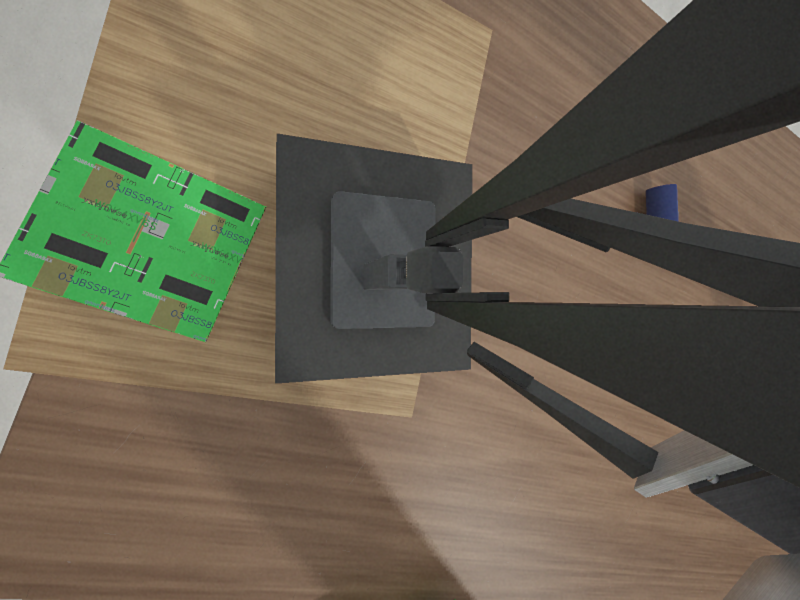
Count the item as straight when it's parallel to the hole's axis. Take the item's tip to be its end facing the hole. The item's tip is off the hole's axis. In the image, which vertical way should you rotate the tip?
Down
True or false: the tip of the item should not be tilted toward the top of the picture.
True
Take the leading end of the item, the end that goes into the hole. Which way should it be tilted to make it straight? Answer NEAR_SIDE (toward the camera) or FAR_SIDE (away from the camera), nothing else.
NEAR_SIDE
